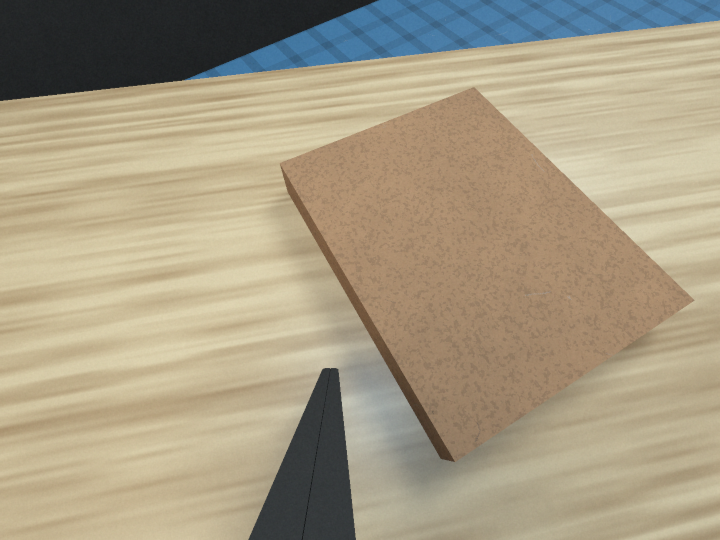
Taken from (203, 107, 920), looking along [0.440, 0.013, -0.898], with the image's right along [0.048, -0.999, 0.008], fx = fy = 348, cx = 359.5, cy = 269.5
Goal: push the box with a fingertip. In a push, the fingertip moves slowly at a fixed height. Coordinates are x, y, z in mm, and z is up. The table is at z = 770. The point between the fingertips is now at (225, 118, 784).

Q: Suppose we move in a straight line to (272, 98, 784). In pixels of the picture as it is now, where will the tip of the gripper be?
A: (384, 266)

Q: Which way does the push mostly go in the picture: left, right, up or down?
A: up

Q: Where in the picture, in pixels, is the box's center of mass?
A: (460, 237)

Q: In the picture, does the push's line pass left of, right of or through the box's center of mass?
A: Left of it

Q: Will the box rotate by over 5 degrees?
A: Yes.
